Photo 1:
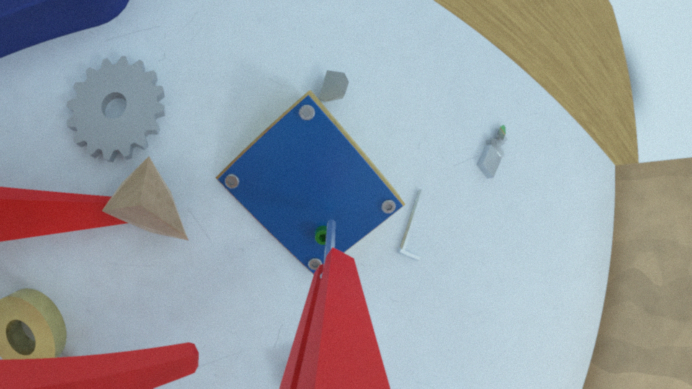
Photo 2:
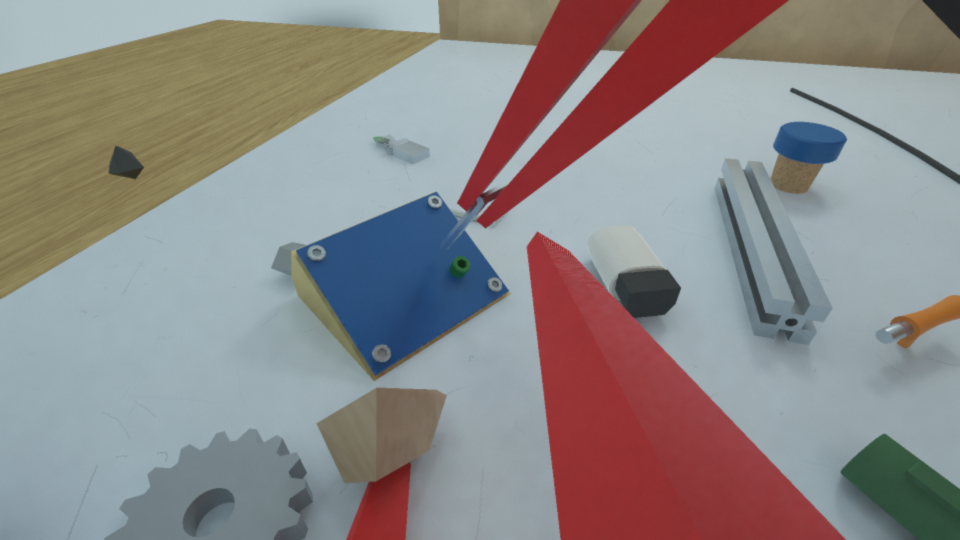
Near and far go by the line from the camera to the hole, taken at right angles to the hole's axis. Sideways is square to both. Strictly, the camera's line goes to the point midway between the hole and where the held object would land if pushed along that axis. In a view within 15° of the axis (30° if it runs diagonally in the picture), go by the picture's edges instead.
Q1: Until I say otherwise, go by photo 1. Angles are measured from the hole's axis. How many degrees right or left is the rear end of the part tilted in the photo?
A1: 4° left.
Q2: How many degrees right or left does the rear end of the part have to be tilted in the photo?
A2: 4° right.
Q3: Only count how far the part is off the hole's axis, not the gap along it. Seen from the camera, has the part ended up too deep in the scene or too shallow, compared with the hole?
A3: Too shallow
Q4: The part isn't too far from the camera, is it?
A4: No, it isn't.
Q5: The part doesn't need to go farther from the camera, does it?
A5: Yes, it does.
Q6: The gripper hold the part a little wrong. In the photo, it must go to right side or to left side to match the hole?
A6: Left side
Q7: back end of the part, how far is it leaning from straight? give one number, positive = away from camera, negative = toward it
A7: +4°
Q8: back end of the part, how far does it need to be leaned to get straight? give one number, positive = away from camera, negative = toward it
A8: -4°
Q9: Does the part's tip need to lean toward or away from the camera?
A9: It needs to lean away from the camera.
